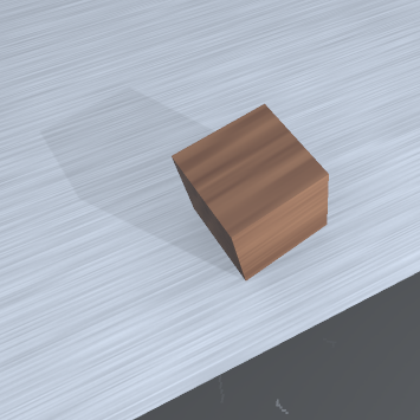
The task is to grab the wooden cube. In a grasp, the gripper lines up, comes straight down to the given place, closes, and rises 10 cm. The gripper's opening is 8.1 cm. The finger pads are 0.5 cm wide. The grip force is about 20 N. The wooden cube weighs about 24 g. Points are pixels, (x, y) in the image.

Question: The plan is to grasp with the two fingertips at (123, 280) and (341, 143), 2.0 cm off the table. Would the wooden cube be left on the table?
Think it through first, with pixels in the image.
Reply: Way in: clear.
The fingers overlap it by 1.4 cm from their tips.
Width at the pads: 3.3 cm
Once gripped, the pads press on it head-on.
Weight: about 24 g
Center of mass: (255, 192), 0.3 cm horizontally from the middle of where it's gripped
The pads can hold that.
Answer: No.
